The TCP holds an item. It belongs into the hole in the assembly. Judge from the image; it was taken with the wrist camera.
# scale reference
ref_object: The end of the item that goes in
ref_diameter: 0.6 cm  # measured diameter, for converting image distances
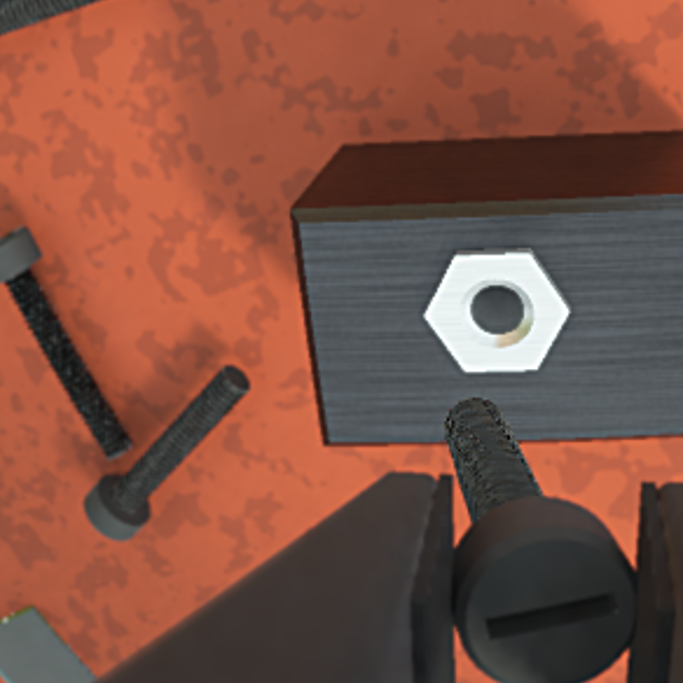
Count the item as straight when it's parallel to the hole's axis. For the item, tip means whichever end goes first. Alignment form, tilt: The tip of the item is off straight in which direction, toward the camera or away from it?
The tip is off straight by 14.7° away from the camera.
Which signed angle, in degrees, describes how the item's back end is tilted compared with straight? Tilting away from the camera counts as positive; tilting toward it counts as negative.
-14.7°
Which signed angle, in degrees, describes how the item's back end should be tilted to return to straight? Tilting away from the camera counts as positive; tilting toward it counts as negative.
+14.7°
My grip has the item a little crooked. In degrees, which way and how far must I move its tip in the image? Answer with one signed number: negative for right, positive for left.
-8.9°
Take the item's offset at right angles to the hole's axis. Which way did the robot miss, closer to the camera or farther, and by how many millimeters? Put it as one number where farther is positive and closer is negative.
-2.4 mm
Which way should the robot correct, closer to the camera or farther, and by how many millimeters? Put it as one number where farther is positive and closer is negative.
+2.4 mm
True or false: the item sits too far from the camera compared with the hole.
False
